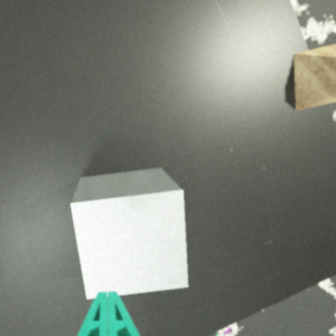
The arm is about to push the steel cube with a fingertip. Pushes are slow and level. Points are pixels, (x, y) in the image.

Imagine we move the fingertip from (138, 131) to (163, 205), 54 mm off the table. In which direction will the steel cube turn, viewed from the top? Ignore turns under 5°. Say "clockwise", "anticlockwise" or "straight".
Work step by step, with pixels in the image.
In the image, it goes mostly down.
The center of mass is at (127, 225). Projected to the push's height, it's at (130, 239).
The push's line passes right of the center of mass.
Pushing down, right of the center of mass, turns it clockwise.
Answer: clockwise
